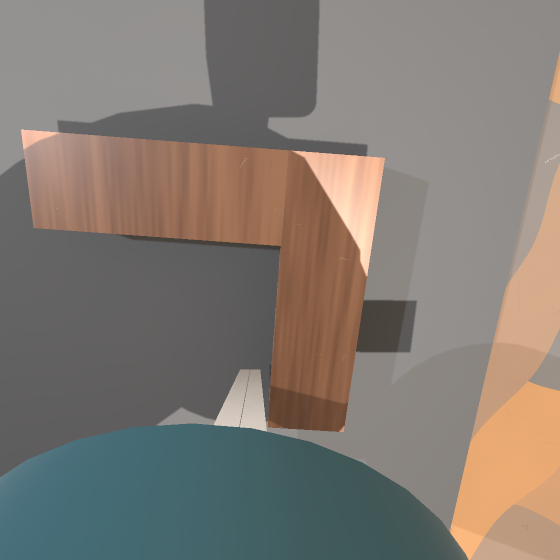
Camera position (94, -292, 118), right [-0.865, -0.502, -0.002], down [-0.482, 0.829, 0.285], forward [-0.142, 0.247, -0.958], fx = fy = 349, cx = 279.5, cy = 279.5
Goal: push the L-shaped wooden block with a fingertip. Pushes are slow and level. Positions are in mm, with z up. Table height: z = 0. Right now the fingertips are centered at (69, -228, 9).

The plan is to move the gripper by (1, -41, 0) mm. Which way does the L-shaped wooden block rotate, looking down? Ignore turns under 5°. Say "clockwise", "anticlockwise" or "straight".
anticlockwise

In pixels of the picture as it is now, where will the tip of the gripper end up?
(308, 278)

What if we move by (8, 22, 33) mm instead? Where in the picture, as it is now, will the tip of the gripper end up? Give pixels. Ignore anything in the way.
(177, 489)

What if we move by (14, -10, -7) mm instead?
(231, 328)
